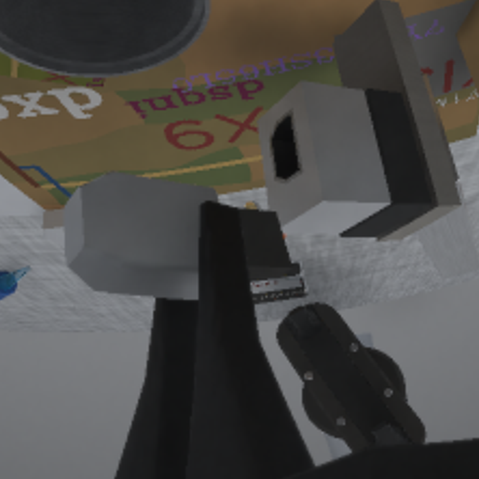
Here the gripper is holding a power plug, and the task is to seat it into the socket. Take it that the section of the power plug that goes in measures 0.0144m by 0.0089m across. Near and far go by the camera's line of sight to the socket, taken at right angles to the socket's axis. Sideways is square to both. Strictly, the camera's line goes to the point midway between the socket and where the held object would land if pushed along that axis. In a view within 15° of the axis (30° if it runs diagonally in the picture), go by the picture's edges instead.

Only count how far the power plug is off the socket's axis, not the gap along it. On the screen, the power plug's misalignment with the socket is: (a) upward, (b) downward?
(b) downward
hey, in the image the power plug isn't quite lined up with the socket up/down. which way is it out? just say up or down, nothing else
down
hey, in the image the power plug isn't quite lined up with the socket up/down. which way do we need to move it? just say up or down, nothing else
up
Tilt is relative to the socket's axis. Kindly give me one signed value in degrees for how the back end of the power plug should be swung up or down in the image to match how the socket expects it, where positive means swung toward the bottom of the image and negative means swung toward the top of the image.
+1.5°
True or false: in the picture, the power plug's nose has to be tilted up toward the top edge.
True
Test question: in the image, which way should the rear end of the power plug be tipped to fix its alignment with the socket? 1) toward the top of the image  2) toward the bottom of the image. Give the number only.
2
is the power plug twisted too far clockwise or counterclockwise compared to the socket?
counterclockwise
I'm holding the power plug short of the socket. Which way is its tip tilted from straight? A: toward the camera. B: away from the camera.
B
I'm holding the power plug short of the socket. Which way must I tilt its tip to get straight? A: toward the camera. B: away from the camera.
A
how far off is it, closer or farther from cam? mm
closer, 10 mm
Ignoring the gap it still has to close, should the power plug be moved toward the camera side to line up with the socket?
No
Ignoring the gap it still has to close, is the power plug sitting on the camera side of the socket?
Yes
